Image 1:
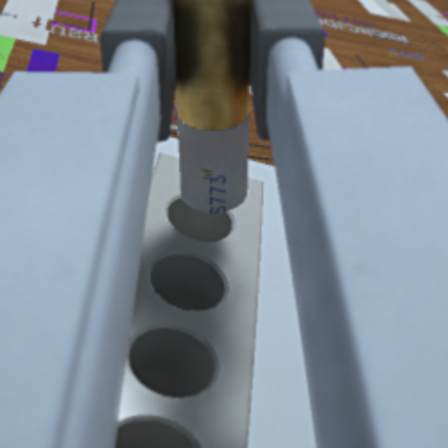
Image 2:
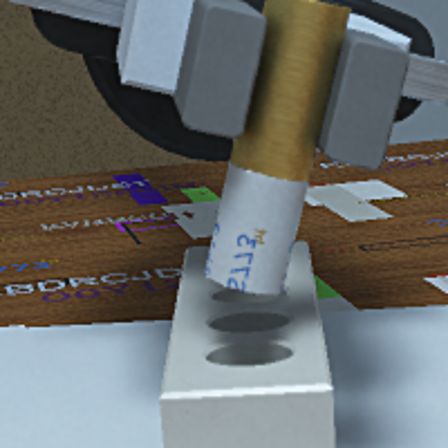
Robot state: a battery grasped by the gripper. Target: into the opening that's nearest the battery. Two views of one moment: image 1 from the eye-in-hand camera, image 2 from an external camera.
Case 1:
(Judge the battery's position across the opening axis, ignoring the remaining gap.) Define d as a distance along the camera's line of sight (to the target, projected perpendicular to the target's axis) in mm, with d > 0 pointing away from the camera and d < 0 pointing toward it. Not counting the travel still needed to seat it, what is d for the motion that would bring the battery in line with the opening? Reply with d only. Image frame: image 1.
4.6
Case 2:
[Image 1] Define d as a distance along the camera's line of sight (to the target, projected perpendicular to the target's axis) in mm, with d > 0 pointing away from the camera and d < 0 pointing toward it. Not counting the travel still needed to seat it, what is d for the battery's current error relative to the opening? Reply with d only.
-4.6
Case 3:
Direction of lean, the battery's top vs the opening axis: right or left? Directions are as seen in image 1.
Left
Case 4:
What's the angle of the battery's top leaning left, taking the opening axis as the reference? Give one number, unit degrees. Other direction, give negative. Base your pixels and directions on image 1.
16
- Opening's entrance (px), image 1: (200, 216)
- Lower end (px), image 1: (214, 193)
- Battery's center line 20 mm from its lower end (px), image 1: (213, 114)
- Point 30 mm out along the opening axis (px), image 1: (239, 110)
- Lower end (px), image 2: (243, 283)
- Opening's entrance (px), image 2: (249, 351)
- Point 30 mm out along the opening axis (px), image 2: (239, 183)
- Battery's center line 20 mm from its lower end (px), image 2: (269, 173)
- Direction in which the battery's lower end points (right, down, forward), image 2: [-0.23, 0.91, 0.35]
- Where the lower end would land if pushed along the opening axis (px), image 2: (247, 344)
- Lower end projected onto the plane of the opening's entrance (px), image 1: (200, 229)
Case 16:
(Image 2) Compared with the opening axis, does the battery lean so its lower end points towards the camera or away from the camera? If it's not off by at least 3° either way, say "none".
none
